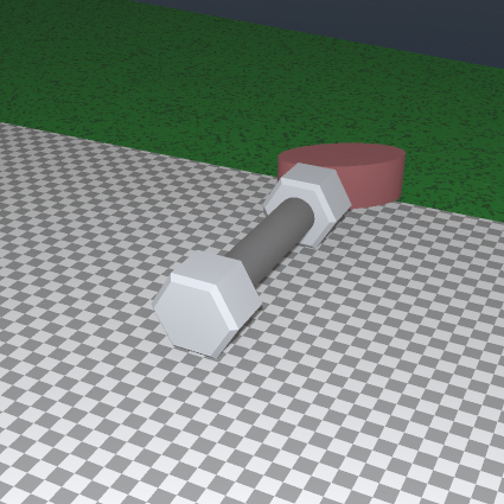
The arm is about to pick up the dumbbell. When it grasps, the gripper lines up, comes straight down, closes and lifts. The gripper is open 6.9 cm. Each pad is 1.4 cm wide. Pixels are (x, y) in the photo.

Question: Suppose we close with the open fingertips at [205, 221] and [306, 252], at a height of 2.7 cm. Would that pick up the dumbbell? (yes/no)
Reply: no
